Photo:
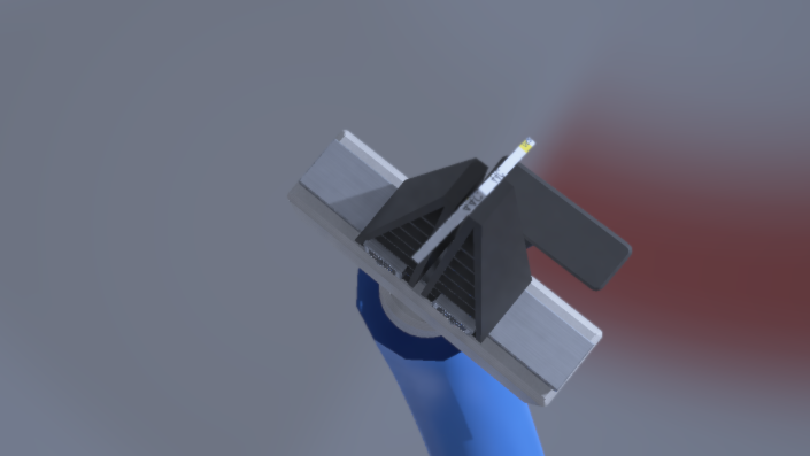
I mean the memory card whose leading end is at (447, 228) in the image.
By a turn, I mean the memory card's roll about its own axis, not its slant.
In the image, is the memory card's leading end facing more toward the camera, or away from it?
toward
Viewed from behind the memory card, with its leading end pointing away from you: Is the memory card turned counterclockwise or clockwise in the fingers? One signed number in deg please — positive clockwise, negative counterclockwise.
-6
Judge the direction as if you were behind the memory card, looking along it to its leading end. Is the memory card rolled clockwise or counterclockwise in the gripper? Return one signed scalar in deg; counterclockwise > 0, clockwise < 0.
6
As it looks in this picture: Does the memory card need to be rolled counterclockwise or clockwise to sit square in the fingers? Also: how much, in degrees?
counterclockwise, 6°
